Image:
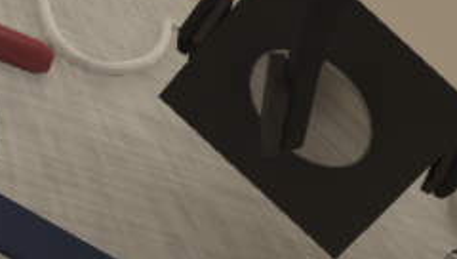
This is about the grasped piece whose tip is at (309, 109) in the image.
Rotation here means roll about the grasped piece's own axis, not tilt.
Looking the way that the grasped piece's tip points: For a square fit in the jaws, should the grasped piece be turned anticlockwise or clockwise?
clockwise
